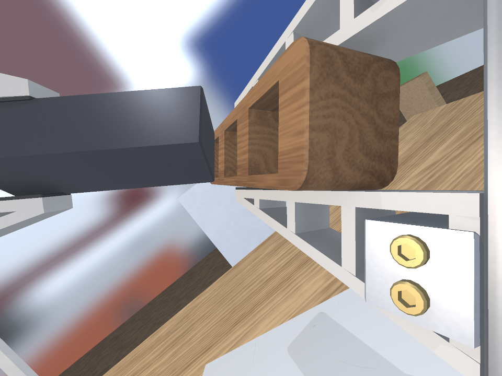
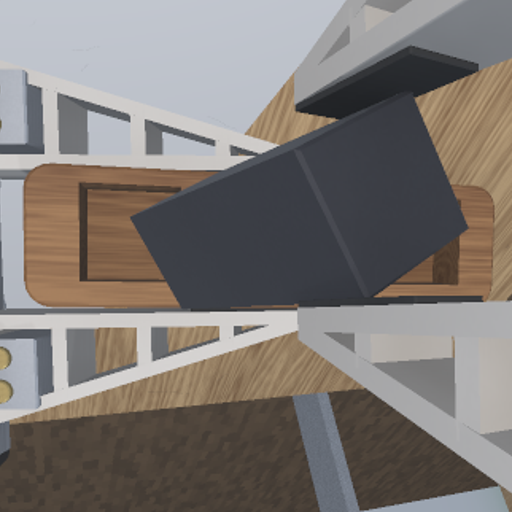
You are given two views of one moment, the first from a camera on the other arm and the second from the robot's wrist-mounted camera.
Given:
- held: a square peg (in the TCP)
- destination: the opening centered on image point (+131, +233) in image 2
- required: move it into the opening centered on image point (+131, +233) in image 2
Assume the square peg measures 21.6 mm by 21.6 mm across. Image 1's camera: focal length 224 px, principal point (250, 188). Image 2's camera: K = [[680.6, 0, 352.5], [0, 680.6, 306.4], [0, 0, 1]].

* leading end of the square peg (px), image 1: (209, 136)
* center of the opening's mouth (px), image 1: (260, 135)
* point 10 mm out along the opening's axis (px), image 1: (226, 133)
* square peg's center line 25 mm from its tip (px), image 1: (131, 142)
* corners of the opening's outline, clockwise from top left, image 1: (248, 108), (279, 79), (278, 173), (248, 175)
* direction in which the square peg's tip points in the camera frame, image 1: [1.00, -0.08, 0.01]
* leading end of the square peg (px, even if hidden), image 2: (197, 240)
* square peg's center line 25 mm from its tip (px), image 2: (249, 227)
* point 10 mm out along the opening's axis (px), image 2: (129, 232)
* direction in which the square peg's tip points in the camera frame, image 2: [-0.57, 0.02, 0.82]
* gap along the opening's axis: 12.3 mm
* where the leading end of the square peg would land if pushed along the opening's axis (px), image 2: (195, 241)
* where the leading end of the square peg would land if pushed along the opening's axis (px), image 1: (245, 139)
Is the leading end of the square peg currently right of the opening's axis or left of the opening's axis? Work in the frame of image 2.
right
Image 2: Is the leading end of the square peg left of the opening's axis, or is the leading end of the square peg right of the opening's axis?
right
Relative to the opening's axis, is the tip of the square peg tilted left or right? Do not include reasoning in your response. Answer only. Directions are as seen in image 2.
left
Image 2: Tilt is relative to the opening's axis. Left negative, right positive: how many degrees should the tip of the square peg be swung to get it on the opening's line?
19°
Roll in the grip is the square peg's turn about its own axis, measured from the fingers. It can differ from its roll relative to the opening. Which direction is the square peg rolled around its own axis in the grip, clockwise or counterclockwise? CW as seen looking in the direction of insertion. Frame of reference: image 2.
counterclockwise
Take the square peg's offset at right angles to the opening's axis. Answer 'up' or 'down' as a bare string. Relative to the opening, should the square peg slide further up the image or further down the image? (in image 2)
up
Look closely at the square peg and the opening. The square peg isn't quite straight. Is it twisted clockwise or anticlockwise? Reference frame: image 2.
anticlockwise
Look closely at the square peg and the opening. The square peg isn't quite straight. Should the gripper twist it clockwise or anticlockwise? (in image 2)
clockwise
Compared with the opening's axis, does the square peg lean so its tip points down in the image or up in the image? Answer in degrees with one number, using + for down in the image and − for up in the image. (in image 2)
5
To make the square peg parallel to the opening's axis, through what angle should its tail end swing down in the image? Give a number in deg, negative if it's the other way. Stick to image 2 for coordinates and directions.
5
